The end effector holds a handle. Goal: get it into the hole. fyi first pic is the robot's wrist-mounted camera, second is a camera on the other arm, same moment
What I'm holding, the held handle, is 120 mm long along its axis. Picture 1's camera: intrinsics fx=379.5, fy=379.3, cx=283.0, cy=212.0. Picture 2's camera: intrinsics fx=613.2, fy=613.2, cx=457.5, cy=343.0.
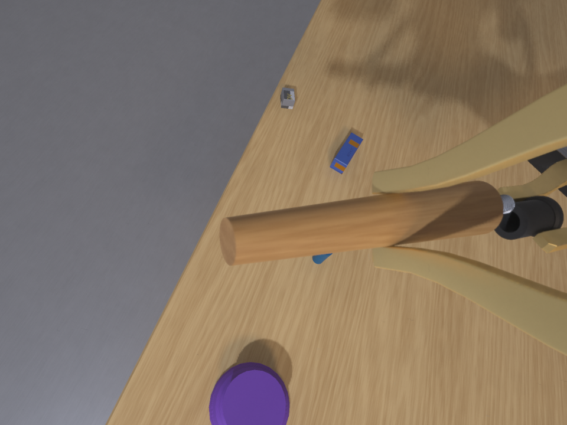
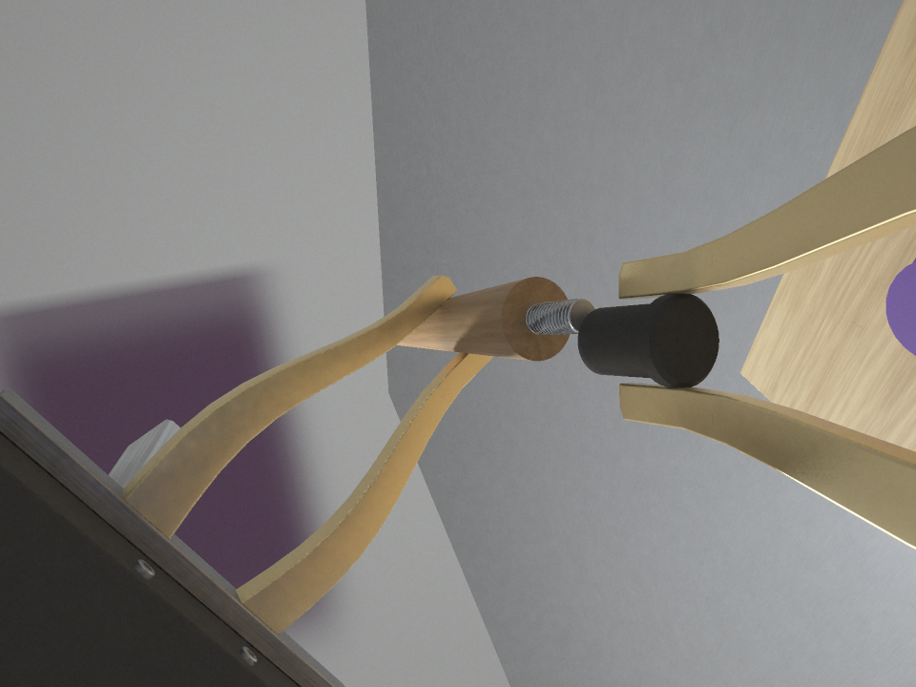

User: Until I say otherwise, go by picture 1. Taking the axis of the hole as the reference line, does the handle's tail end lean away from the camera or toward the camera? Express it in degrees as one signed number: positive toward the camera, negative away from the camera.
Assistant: 0
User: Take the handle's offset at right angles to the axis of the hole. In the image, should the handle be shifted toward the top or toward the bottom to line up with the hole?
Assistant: Toward the bottom
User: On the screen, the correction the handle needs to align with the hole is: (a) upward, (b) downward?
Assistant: (b) downward
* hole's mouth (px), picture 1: (508, 221)
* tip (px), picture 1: (505, 203)
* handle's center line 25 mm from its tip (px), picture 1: (464, 209)
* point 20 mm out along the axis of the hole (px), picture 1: (477, 227)
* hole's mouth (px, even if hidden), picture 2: (604, 341)
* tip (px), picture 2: (583, 315)
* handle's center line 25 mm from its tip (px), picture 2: (522, 320)
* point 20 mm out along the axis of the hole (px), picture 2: (552, 341)
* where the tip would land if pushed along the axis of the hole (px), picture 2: (587, 315)
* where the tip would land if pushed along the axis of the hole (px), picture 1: (507, 203)
